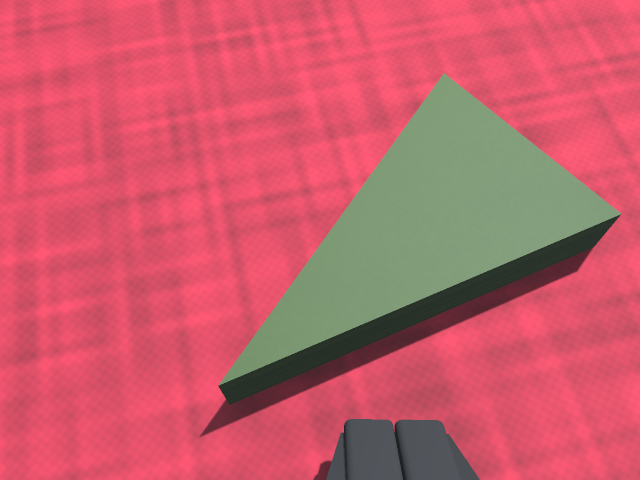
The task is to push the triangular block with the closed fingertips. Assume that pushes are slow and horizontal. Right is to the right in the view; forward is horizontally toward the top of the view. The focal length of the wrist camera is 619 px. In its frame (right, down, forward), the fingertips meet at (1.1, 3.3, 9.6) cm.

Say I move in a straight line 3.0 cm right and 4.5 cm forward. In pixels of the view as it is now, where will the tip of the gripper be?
(537, 203)

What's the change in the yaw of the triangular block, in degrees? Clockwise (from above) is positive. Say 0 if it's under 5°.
-16
